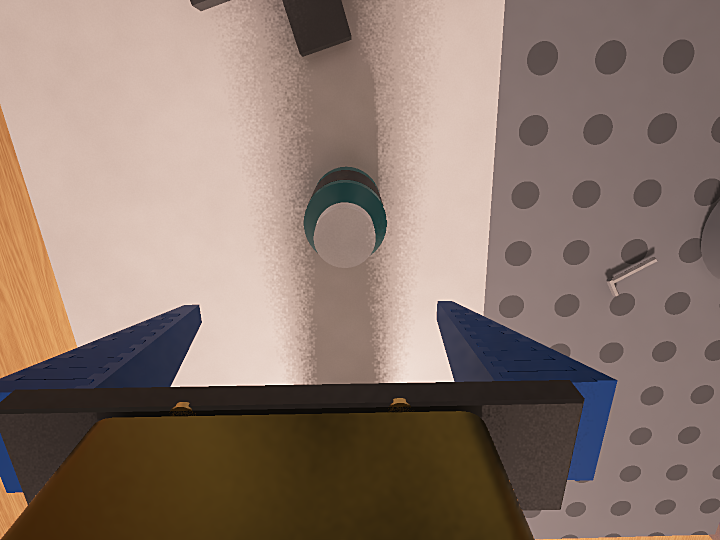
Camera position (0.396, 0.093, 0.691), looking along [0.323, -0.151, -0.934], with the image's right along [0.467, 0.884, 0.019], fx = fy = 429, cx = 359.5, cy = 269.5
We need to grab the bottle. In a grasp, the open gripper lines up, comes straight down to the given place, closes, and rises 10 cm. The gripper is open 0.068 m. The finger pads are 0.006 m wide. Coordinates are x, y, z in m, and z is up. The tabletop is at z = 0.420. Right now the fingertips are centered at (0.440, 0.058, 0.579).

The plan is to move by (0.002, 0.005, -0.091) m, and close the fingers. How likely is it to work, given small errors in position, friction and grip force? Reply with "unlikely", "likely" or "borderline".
likely

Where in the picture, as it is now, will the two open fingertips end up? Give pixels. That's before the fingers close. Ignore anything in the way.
(274, 227) and (414, 226)

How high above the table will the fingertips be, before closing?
0.068 m
